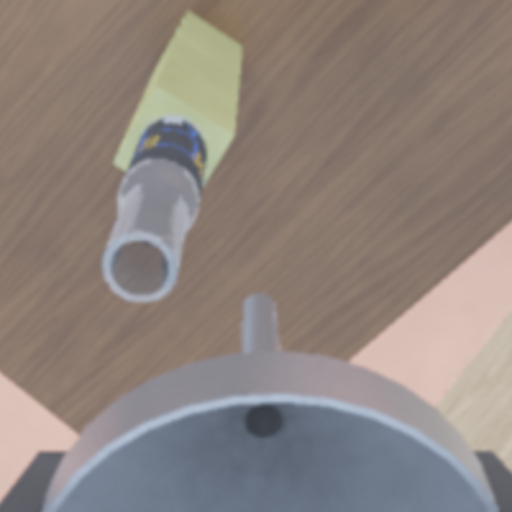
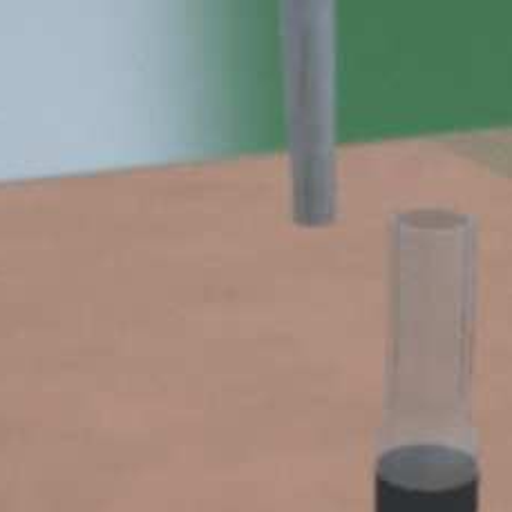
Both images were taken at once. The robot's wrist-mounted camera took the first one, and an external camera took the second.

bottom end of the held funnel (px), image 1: x=259, y=308
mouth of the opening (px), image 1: x=139, y=268
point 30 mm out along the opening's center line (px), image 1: x=120, y=336
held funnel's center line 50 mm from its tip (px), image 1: x=264, y=446
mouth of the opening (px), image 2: x=432, y=219
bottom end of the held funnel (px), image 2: x=314, y=221
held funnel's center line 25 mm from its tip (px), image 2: x=308, y=38
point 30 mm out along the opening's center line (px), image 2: x=436, y=14
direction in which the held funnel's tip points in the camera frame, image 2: [-0.01, 0.86, 0.50]
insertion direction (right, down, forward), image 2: [-0.02, 0.87, 0.49]
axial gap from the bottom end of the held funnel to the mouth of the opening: 4.0 mm
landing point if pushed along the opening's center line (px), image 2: x=315, y=248
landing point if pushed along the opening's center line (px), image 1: x=259, y=299
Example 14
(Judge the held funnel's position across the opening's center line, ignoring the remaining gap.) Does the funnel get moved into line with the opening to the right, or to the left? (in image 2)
right
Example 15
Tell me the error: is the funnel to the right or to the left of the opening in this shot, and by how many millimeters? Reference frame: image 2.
To the left, 17.5 millimeters
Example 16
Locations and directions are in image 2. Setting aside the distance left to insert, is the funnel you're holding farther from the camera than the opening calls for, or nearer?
Nearer
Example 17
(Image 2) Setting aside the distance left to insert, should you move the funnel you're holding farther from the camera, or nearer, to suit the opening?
Farther
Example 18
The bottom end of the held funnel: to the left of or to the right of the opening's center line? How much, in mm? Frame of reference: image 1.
right, 23.1 mm
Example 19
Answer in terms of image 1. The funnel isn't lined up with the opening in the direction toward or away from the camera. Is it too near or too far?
Too far
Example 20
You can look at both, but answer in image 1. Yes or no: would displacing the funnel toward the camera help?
Yes
